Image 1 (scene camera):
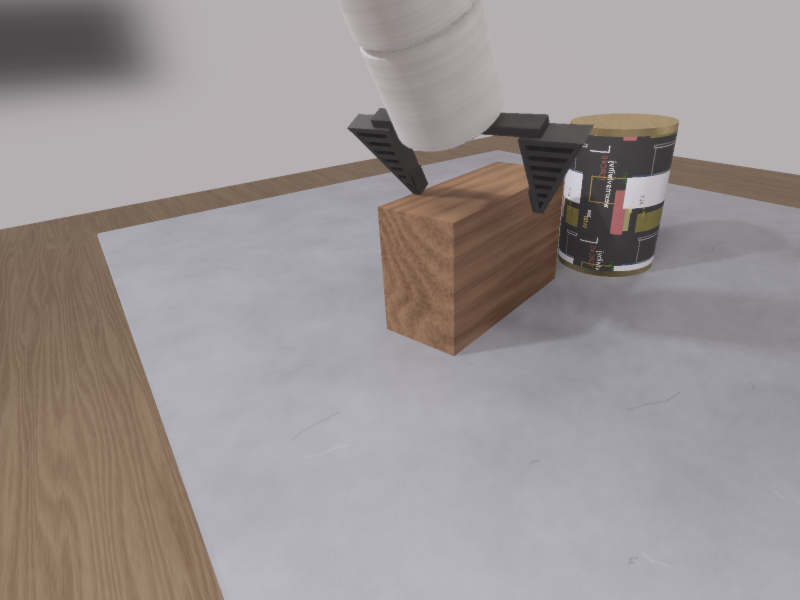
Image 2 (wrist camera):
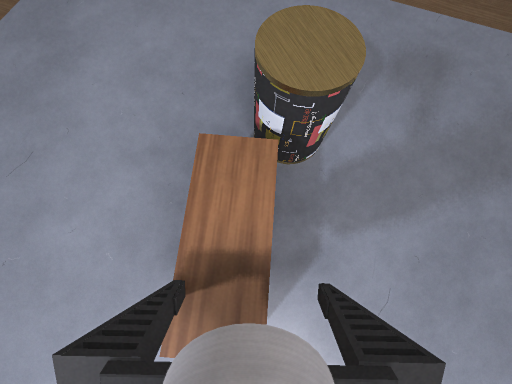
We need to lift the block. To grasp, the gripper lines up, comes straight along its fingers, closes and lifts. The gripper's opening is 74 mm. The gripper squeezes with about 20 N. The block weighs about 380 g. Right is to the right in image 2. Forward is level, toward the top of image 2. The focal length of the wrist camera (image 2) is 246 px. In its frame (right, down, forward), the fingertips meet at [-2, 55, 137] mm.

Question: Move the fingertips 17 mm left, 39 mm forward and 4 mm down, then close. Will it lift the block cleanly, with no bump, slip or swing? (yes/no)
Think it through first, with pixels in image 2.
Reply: Open fingertips: [165, 219] and [284, 222]
Their height above the table: 84 mm
Way in: clear.
The fingers overlap it by 4 mm from their tips.
Width at the pads: 55 mm
Once gripped, the pads press on it about 5° from head-on.
Weight: about 380 g
Center of mass: [232, 241]
The pads can hold that.
Answer: yes
